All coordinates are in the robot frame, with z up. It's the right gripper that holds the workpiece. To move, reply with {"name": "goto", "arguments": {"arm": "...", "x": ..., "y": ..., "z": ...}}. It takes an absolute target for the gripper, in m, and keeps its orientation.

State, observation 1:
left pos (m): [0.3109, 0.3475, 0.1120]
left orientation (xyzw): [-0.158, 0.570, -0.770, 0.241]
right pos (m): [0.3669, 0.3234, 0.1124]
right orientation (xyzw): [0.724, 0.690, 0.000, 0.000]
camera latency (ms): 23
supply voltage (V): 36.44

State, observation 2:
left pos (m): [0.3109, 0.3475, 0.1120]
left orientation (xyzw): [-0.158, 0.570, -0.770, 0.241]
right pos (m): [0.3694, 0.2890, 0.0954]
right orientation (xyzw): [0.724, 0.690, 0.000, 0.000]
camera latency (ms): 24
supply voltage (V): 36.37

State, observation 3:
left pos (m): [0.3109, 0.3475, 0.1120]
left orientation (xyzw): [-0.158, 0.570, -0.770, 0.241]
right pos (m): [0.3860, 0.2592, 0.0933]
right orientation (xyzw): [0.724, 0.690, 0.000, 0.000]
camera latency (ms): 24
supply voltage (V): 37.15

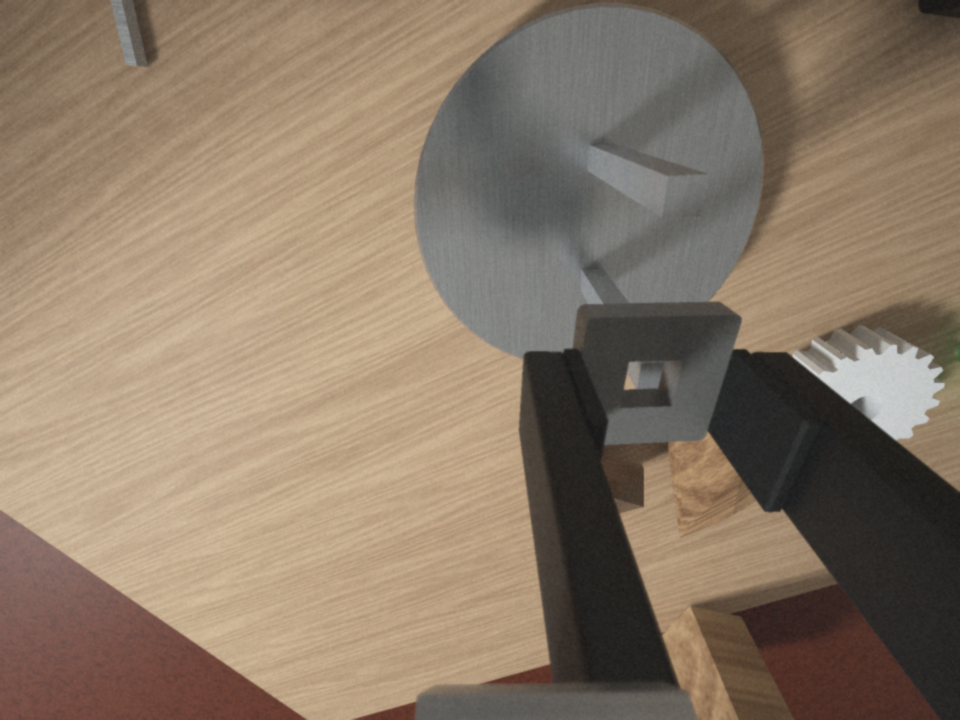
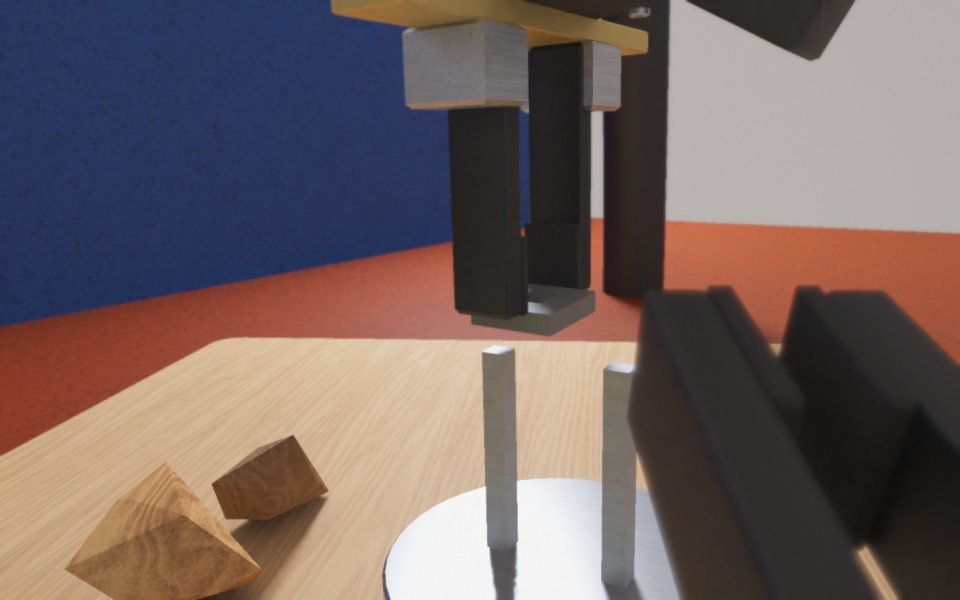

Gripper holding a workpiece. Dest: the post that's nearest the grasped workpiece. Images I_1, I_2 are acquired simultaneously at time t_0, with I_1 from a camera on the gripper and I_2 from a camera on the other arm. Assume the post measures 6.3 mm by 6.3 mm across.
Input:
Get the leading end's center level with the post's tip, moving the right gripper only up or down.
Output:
{"name": "goto", "arguments": {"arm": "right", "x": 0.3860, "y": 0.2592, "z": 0.0856}}
